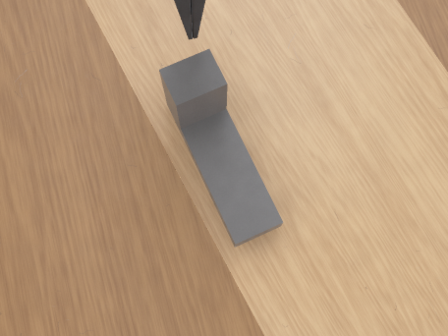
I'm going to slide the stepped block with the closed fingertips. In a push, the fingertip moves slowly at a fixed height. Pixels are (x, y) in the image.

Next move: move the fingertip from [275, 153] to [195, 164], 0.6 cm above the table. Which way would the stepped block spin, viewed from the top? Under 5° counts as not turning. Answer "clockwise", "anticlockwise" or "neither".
clockwise
